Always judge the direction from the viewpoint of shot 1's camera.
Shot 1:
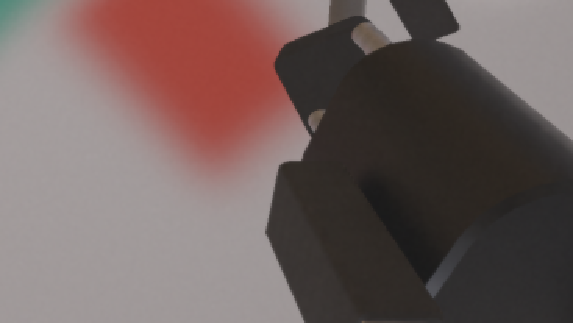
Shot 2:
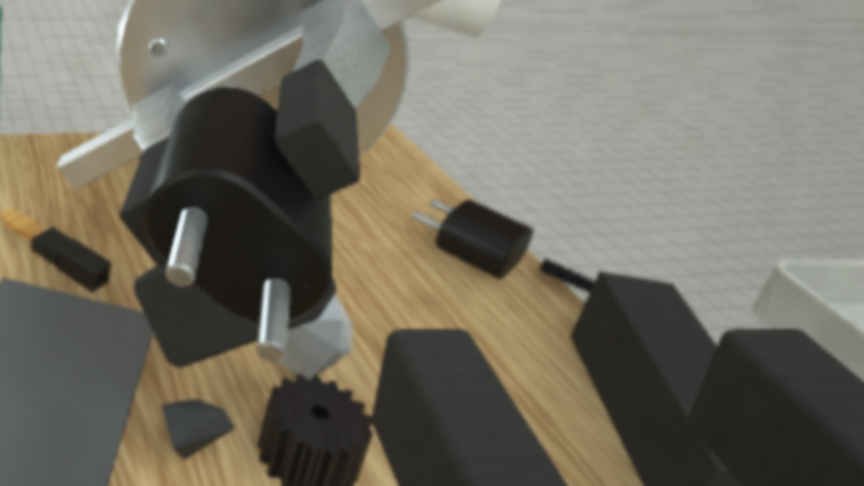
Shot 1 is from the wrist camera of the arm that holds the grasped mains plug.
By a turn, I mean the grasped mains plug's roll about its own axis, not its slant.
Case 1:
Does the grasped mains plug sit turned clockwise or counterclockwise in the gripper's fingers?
clockwise
